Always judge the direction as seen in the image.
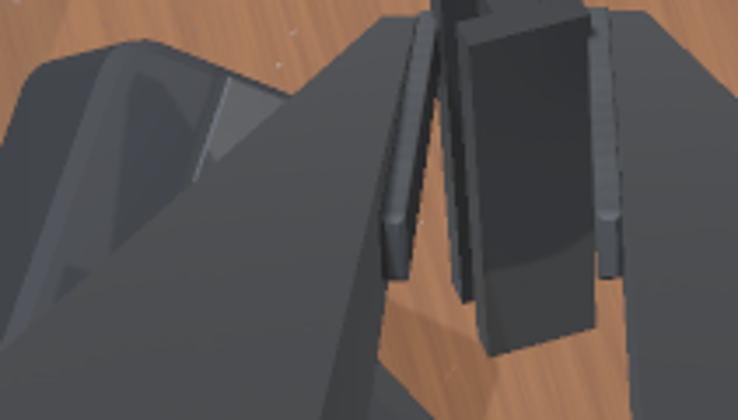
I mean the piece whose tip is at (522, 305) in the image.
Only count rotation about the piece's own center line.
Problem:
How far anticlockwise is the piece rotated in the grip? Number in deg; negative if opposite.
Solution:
20
